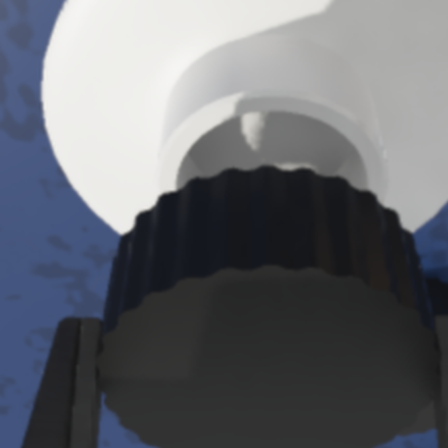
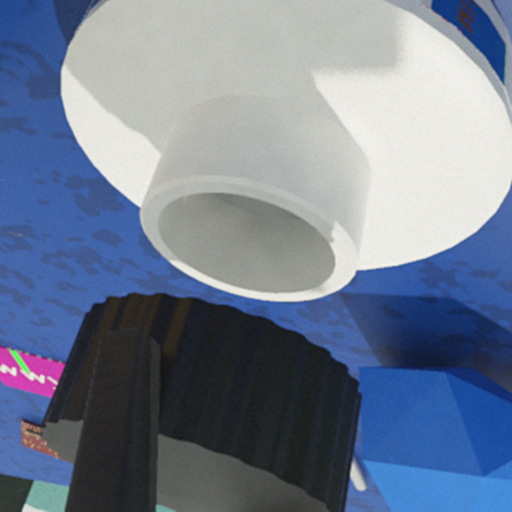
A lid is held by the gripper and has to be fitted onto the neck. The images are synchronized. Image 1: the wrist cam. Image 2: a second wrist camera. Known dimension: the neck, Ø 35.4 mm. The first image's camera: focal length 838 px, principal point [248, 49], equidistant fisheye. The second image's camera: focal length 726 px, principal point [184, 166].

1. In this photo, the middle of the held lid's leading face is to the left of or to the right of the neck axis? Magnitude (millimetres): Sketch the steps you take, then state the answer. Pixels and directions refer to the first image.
Leading end at [266, 286], neck at [271, 190]
Gap along the axis ≈ 19.5 mm
Pushed straight on, it lands at [264, 193]
Its miss has a component of 7.5 px to the left
Scale that way ≈ 6.66 px/mm
Offset = 7.5 / 6.66 = 1.1 mm
Answer: left, 1.1 mm
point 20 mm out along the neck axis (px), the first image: [275, 286]
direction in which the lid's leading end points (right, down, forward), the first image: [0.00, -0.50, 0.87]
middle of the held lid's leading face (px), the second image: [217, 364]
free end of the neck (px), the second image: [244, 247]
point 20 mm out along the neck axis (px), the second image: [211, 364]
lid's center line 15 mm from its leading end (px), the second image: [188, 469]
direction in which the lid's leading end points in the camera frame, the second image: [0.28, -0.78, 0.56]
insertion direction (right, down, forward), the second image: [0.28, -0.78, 0.56]
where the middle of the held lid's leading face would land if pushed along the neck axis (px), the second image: [249, 251]

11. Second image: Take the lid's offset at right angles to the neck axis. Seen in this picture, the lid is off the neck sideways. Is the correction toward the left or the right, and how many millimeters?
Toward the left, 0.9 mm

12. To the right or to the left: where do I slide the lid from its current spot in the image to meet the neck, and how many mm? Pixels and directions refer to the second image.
To the left, 0.9 mm
